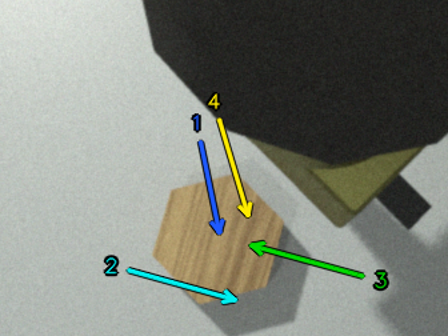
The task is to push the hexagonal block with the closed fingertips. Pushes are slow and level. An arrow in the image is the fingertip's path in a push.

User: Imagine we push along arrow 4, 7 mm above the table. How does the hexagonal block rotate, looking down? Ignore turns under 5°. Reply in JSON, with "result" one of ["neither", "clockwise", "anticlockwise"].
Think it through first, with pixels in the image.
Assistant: The push goes from (219, 119) to (248, 215).
In the image, it goes mostly down.
The center of mass is at (220, 239).
The push's line passes right of the center of mass.
Pushing down, right of the center of mass, turns it clockwise.
Answer: {"result": "clockwise"}
